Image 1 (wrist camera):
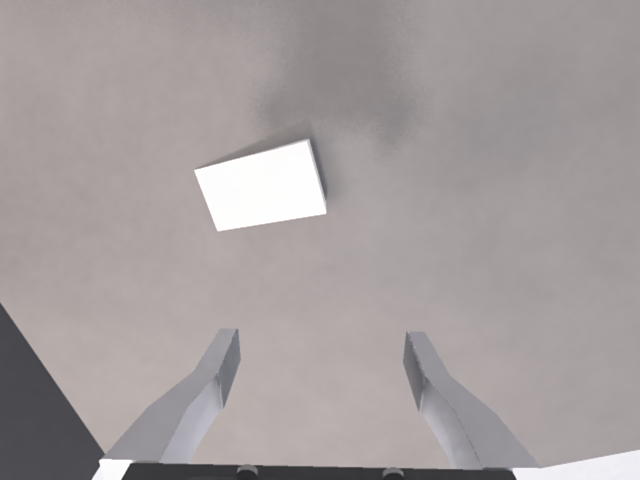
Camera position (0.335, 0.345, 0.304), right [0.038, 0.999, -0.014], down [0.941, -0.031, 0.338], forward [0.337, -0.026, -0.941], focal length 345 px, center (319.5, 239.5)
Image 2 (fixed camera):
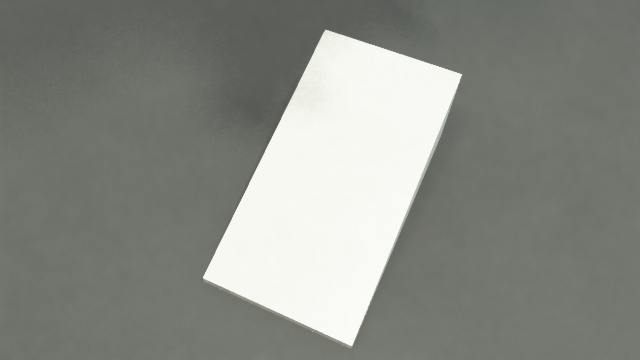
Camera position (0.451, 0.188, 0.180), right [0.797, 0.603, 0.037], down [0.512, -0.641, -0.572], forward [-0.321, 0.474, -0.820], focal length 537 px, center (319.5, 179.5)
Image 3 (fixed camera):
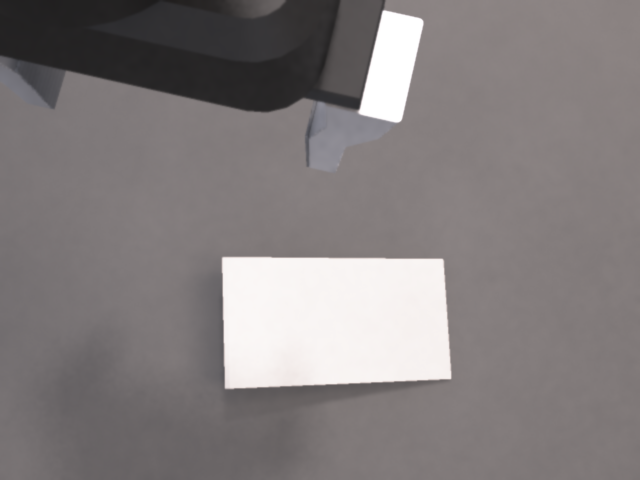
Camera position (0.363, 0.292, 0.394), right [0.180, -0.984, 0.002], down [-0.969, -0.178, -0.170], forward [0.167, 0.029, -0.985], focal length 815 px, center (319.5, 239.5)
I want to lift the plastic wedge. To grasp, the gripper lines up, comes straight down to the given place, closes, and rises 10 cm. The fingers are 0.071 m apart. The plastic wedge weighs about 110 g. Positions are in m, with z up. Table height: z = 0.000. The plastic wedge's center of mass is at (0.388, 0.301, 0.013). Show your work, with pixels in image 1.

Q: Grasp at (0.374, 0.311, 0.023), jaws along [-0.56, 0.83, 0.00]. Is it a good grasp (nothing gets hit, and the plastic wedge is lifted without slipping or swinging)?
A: Open fingertips: (250, 195) and (319, 142)
Their height above the table: 0.023 m
Way in: clear.
The fingers overlap it by 0.014 m from their tips.
They meet a corner or a slope.
That's too steep for friction to hold.
Answer: No.
